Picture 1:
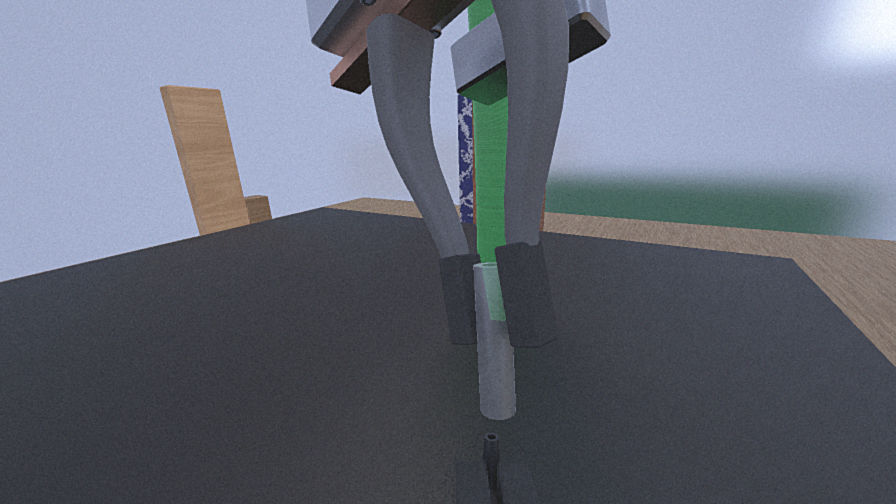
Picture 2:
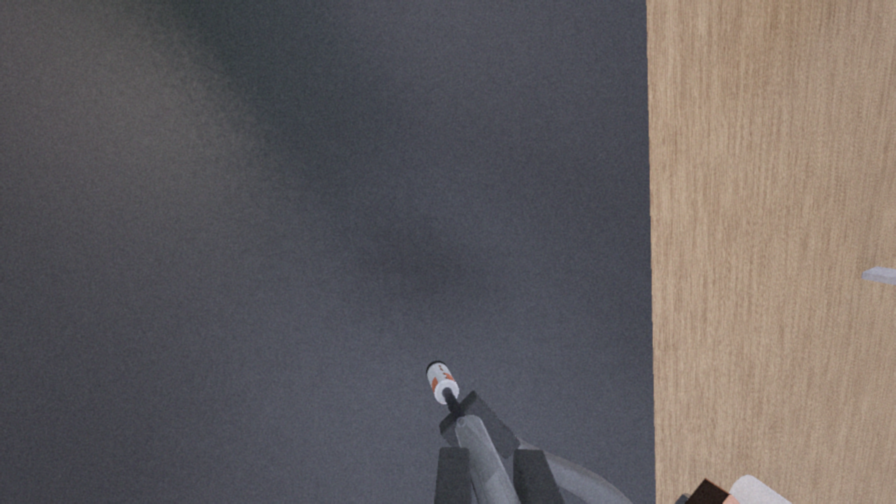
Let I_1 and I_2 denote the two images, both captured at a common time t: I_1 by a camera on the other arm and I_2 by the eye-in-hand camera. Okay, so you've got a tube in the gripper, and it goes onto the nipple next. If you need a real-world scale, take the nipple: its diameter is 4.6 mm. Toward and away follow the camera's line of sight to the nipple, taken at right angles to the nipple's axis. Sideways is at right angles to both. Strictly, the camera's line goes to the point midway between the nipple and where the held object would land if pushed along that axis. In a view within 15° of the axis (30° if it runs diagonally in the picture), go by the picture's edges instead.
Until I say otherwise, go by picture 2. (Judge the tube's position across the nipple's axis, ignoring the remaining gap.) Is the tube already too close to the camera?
Yes
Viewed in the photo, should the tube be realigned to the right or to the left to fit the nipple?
Left
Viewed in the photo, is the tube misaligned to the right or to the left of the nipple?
Right
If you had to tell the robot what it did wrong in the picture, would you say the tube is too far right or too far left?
I'd say it's too far right.
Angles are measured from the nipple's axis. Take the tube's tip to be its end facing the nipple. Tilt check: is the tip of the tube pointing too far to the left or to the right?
right
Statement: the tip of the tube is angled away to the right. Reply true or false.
true
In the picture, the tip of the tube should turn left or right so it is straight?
left
